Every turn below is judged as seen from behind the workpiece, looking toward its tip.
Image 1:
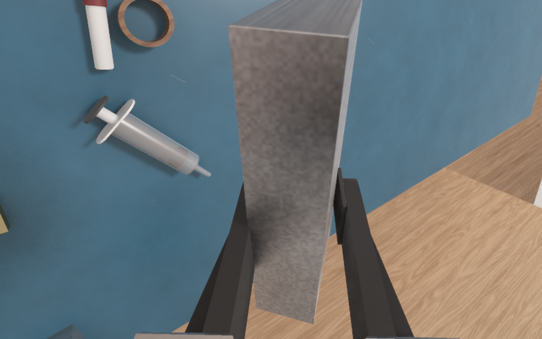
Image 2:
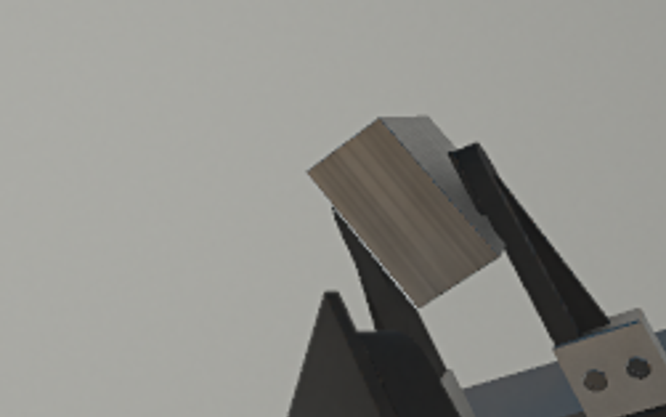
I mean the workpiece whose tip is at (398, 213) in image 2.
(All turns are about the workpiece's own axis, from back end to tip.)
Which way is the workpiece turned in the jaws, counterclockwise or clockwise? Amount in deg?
Clockwise, 13°
